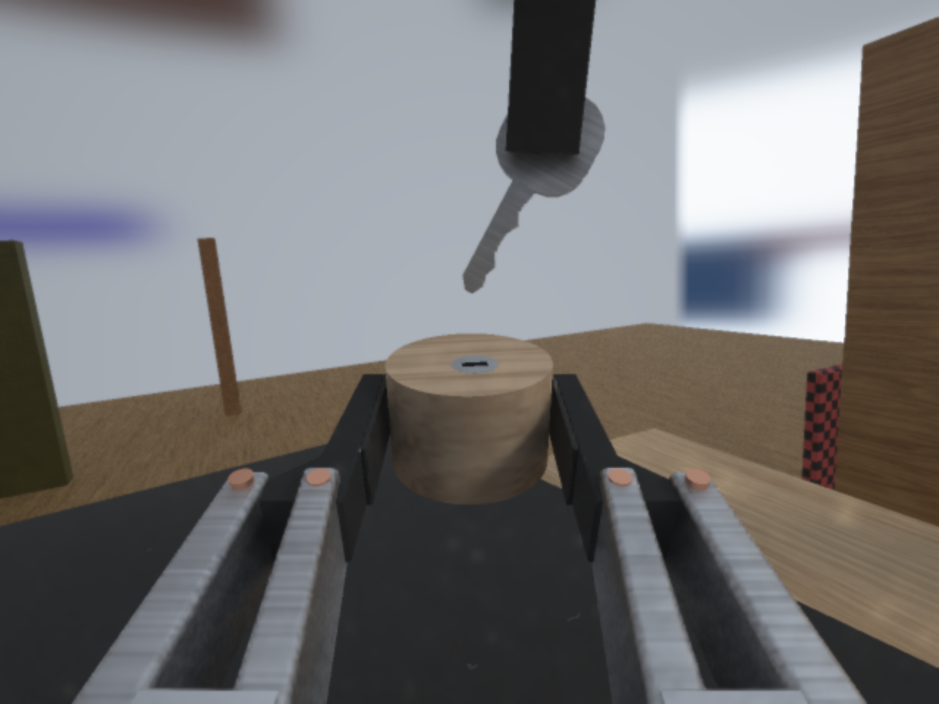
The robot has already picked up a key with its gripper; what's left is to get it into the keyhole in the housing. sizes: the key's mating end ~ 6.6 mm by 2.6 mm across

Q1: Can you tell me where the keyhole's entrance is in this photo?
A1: (474, 364)
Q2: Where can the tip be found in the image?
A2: (469, 291)
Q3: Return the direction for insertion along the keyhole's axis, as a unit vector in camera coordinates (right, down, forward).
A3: [0.01, 0.93, 0.36]
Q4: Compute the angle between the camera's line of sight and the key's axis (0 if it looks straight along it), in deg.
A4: 85°
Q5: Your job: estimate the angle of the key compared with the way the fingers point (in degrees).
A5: 27°
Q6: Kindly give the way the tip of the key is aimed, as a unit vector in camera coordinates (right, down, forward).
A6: [-0.47, 0.86, 0.19]
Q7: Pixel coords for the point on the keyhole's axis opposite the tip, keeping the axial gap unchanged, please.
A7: (474, 292)
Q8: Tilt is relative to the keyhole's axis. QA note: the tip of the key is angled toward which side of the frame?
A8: Left
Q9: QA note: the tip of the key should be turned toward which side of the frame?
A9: Right
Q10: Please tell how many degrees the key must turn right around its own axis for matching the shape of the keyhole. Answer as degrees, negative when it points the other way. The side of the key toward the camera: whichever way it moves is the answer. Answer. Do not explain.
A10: 18
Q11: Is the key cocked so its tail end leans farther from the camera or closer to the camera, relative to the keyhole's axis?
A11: Farther
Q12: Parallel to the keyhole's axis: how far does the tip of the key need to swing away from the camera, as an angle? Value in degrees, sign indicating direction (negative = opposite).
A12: 8
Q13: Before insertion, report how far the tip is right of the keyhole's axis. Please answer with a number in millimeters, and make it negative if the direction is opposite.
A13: -1.4
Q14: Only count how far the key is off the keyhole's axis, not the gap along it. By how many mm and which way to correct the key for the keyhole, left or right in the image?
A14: 1.4 mm right
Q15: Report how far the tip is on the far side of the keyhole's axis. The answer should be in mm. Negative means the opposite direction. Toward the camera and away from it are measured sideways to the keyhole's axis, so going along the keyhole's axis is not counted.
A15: 1.3
